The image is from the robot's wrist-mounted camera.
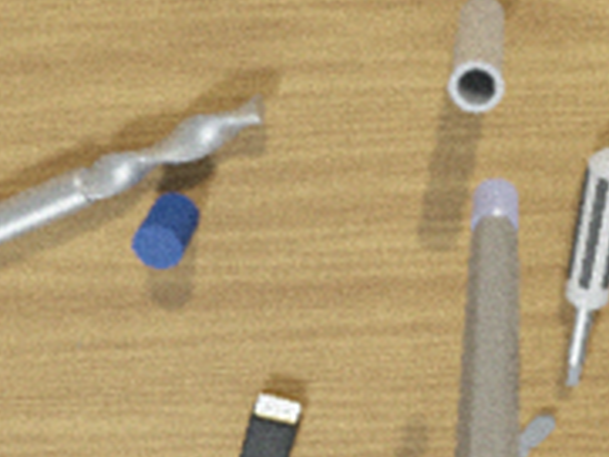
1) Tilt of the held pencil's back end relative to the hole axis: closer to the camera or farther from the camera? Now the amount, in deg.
0°
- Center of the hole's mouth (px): (476, 87)
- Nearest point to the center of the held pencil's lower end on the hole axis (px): (468, 183)
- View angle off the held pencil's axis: 29°

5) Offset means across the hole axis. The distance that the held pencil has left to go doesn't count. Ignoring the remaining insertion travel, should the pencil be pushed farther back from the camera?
No.
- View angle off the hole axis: 23°
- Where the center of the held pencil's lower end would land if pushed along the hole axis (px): (498, 98)
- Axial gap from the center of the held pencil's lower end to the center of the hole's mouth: 50.0 mm
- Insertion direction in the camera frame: [0.02, -0.54, 0.84]

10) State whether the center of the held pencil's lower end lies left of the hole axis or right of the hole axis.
Right

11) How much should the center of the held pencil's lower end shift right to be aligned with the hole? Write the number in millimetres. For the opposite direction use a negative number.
-5.6
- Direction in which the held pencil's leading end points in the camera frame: [0.02, -0.54, 0.84]
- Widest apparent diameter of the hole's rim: 41 px
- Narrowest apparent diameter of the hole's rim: 38 px
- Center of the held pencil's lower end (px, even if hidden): (495, 196)
